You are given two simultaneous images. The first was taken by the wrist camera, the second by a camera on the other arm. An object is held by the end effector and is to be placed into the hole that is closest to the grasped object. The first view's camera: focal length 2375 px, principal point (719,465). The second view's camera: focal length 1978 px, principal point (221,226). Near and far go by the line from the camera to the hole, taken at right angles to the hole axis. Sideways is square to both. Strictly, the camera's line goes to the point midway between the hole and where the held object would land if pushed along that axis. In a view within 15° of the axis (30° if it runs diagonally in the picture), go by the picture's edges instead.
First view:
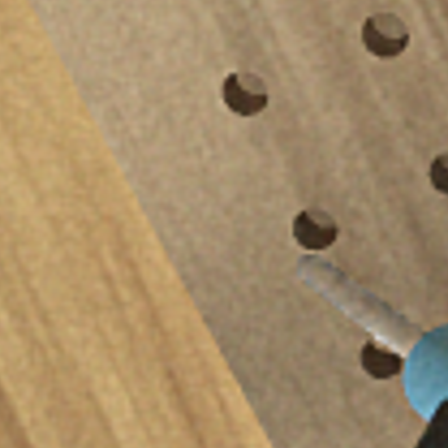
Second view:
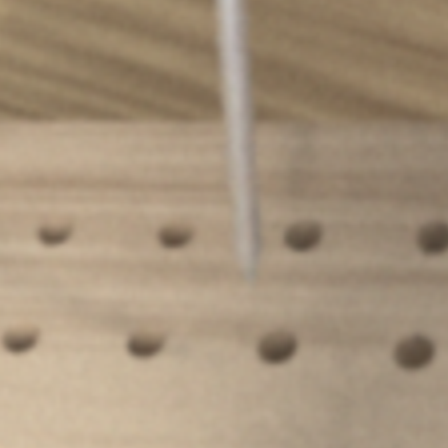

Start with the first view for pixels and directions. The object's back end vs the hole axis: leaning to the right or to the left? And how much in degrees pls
20 degrees right

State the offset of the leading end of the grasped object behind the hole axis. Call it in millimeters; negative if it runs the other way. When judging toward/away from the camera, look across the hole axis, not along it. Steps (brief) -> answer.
The first view: tip at (298,259), hole at (314,229)
The second view: tip at (250,288), hole at (277,346)
Let g be the gap along the axis, d the offset away from the first view's camera, and s the offset to the right in the first view
s ≈ -0.2 mm
In the first view it looks 3.0 mm out along the axis: 0.37 g + 0.93 d = 3.0
In the second view it looks 6.3 mm out along the axis: 0.61 g - 0.78 d + 0.16 s = 6.3
Solving: g = 9.6 mm, d = -0.6 mm
Answer: -0.6

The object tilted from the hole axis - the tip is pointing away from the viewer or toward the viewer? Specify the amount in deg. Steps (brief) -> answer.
Tip at (298,259)
30 mm back along its center line: (406,338)
If it were straight, that would be at (237,392)
The difference has a component of 101.6 px toward the viewer
At about 11.54 px/mm, that's 101.6 / 11.54 = 8.8 mm
Its back end leans asin(8.8 / 30) = 17° that way, so its tip points away from the viewer
Answer: 17 degrees away
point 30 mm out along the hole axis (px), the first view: (258,352)
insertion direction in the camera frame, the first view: [0.00, -0.43, 0.90]
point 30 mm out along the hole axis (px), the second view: (201,158)
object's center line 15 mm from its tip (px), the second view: (240,148)
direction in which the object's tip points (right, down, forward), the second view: [0.07, 0.90, 0.44]
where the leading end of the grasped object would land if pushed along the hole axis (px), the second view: (272,344)
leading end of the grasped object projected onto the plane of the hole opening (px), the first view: (315,223)

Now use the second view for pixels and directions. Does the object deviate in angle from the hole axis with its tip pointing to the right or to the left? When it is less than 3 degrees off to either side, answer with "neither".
left
